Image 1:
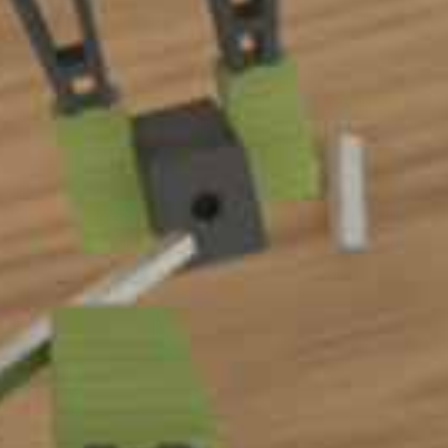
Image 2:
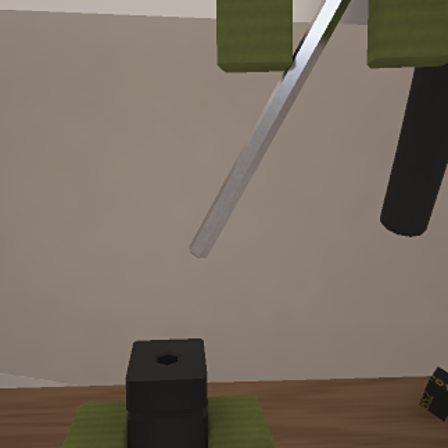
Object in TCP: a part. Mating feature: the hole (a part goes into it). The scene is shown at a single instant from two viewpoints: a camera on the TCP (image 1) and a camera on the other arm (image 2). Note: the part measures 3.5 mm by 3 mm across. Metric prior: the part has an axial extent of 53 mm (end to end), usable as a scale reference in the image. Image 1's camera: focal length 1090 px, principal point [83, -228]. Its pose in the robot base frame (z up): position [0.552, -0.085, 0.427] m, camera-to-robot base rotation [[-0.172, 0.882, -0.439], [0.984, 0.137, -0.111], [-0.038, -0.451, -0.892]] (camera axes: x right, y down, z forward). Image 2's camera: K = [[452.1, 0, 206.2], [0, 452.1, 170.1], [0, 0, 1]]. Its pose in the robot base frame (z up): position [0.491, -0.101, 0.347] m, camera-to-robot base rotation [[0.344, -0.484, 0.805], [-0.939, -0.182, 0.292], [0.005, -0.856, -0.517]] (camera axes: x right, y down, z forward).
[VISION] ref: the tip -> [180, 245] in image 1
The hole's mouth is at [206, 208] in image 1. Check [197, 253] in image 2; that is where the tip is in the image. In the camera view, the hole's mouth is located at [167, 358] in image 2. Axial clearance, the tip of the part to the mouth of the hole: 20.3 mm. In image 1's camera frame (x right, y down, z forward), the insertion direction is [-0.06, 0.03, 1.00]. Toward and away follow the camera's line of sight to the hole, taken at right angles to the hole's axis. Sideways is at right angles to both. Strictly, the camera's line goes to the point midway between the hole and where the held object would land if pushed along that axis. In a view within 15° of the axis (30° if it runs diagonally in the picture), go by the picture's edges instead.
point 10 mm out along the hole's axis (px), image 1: [221, 239]
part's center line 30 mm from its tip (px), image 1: [54, 336]
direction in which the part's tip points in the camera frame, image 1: [0.43, 0.13, 0.89]
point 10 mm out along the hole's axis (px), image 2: [166, 303]
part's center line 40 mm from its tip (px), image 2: [324, 22]
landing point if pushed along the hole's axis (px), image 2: [198, 371]
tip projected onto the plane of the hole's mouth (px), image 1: [157, 181]
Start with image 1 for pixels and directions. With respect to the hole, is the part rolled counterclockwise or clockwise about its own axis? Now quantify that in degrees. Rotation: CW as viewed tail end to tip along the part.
Hard to tell from this view: somewhere between 16° clockwise and 13° counterclockwise. A closer look or another angle would help.
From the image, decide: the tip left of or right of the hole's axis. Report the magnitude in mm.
left, 4 mm
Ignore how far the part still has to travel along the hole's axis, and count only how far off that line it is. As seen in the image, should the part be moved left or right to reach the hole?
Right
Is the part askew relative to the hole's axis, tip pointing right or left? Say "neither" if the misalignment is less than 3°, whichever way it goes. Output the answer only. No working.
right
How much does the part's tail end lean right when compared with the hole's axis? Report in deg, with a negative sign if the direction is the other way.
-24
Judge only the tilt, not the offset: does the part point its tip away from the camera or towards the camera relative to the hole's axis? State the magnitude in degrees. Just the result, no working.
away, 18°
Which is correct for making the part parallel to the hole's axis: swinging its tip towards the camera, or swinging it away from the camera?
towards
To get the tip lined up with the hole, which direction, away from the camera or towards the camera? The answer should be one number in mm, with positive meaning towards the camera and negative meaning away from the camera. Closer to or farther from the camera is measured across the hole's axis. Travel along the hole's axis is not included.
-6
